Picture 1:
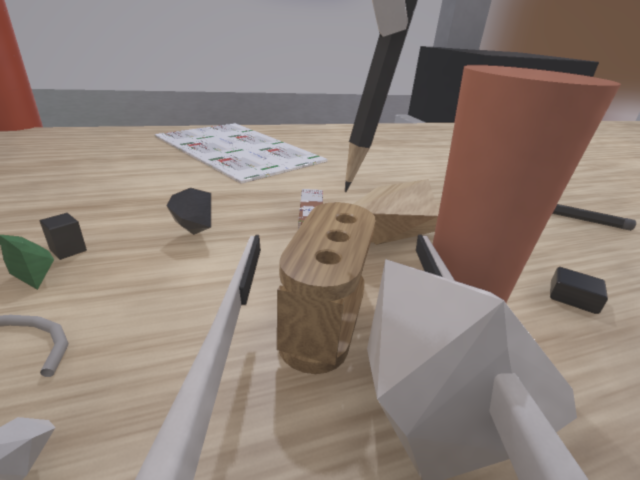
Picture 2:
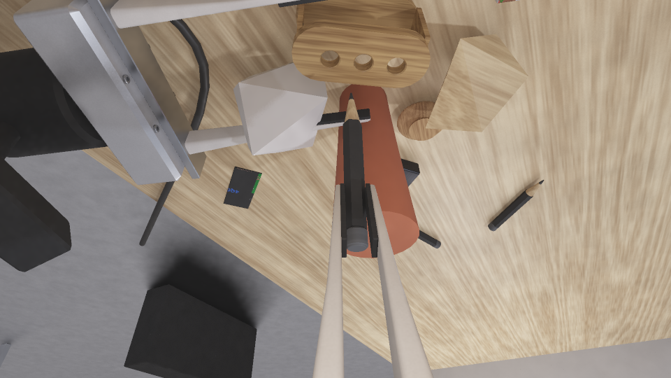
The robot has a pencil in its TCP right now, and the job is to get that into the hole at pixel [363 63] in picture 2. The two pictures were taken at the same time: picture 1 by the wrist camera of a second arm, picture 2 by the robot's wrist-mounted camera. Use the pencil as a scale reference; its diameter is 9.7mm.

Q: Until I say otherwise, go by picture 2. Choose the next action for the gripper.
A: Tilt the pencil's rear end 10 degrees closer to the camera, pivoting on its leading end. Shift the pencil 0.008 m right. Then guide it straight in.
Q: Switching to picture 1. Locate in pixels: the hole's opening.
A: [338, 235]
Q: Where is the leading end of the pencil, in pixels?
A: [345, 191]
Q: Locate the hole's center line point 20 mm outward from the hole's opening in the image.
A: [342, 195]
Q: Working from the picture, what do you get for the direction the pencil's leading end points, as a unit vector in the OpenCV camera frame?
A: [-0.23, 0.82, 0.52]
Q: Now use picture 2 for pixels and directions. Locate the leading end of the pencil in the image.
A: [351, 93]
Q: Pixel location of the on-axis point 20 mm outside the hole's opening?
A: [365, 84]
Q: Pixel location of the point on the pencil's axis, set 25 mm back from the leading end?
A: [352, 131]
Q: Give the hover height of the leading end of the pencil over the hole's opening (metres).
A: 0.025
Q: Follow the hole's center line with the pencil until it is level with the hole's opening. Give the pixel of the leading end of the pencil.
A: [349, 65]
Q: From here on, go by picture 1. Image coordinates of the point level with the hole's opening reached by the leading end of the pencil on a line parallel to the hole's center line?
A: [339, 244]
